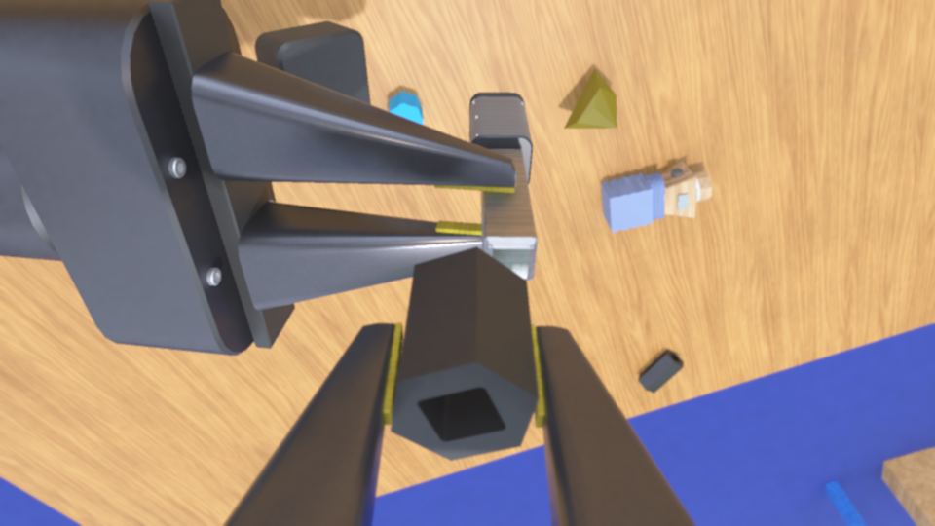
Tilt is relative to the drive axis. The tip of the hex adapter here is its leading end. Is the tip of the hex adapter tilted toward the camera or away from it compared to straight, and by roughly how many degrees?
Toward the camera, 2°
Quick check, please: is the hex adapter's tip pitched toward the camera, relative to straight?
Yes
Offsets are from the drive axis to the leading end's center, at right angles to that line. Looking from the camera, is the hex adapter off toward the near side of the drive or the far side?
Far side
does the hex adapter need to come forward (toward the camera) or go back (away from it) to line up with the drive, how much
forward, 1.2 mm
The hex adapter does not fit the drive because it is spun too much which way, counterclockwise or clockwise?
counterclockwise
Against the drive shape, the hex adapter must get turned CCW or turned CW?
CW
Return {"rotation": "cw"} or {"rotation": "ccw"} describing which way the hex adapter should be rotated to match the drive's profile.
{"rotation": "cw"}
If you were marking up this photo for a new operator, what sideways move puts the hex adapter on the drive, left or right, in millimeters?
Right, 10.7 mm
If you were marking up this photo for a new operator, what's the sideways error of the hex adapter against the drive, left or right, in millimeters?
Left, 10.7 mm
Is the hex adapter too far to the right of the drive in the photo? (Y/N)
N
